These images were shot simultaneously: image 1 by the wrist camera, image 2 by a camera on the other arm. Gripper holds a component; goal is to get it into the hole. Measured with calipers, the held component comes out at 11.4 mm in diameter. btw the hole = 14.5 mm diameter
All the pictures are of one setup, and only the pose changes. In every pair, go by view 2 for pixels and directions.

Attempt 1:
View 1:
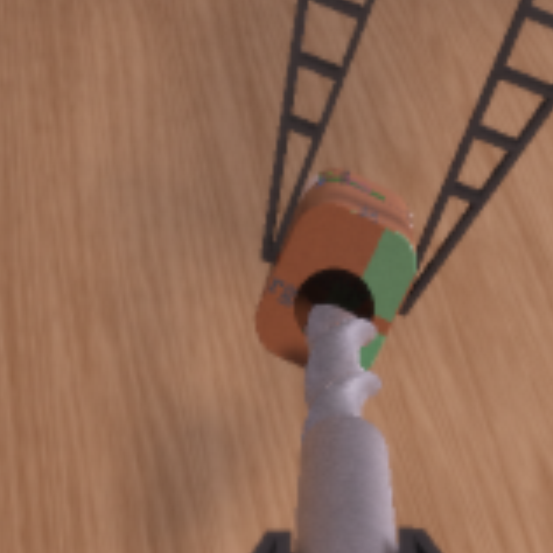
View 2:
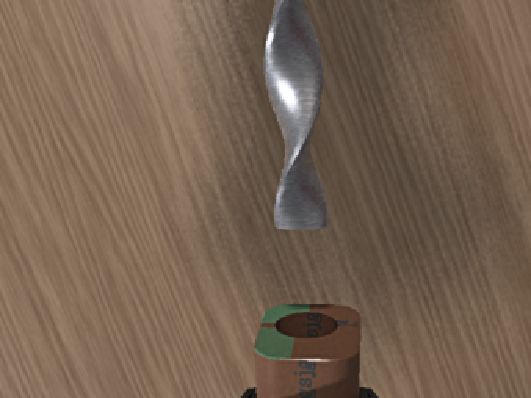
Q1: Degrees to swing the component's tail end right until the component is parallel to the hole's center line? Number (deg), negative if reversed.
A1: +2
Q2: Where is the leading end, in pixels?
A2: (301, 226)
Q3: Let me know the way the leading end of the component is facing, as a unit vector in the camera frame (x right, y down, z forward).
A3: [0.04, 0.89, 0.46]

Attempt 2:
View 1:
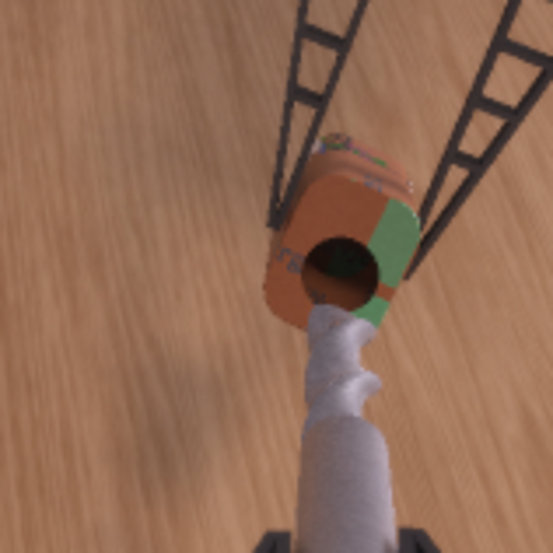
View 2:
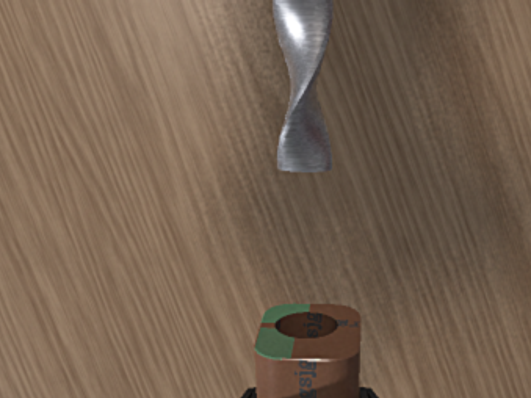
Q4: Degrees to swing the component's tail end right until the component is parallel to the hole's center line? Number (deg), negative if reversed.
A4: 0
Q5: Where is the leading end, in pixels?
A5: (304, 169)
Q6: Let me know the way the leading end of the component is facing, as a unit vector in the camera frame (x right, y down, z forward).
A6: [0.01, 0.87, 0.49]

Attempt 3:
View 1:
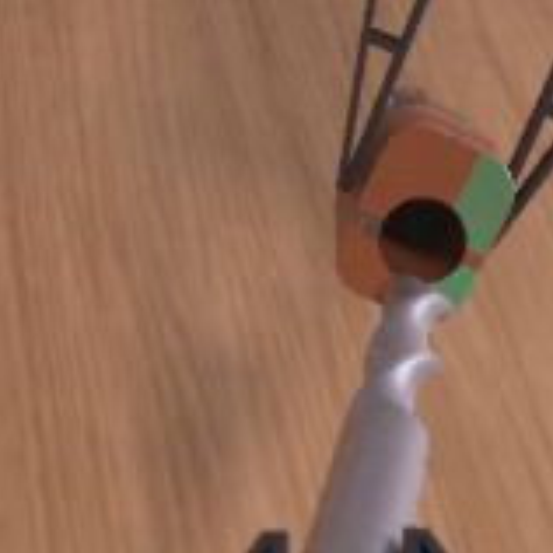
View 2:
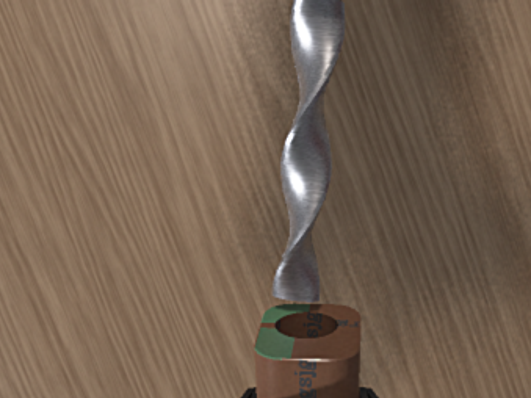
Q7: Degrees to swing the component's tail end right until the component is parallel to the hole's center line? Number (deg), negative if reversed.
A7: -5
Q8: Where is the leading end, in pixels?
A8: (295, 297)
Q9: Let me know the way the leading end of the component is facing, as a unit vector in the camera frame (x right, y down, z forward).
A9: [-0.09, 0.91, 0.40]
